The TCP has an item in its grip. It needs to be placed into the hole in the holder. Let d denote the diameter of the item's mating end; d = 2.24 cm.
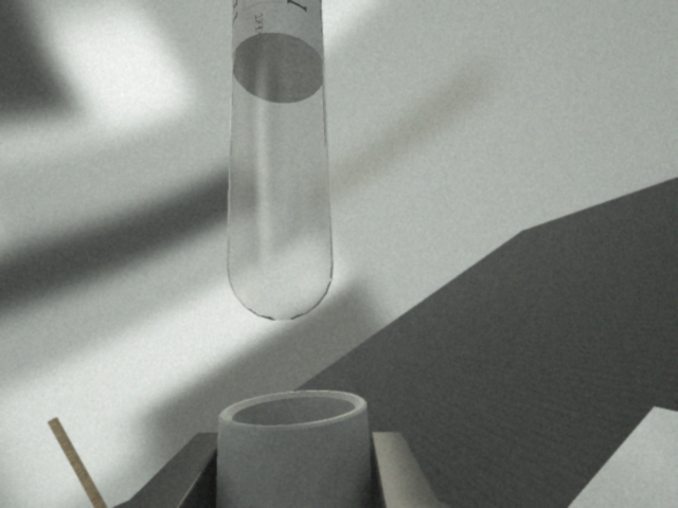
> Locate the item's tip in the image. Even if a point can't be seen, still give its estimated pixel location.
(282, 319)
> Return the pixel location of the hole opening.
(295, 405)
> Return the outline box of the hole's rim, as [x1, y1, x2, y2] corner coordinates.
[231, 392, 354, 423]
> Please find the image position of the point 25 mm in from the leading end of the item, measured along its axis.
(281, 206)
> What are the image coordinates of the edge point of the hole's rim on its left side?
(232, 410)
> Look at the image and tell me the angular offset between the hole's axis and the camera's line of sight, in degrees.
77.6
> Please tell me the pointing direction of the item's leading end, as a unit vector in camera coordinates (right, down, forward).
[0.05, 0.98, -0.20]
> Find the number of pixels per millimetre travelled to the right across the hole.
5.3
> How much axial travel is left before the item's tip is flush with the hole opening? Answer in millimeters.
16 mm
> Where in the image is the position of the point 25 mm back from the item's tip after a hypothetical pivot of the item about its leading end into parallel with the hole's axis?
(281, 206)
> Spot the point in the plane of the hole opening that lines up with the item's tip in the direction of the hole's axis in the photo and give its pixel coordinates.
(283, 403)
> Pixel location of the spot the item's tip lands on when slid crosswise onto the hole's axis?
(293, 319)
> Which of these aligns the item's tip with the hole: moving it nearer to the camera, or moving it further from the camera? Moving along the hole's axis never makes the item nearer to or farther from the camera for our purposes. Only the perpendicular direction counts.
Nearer
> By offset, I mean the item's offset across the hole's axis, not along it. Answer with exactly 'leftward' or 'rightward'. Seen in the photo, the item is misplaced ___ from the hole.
leftward
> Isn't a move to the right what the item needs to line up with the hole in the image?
Yes
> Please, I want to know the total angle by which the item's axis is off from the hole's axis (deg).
0.0
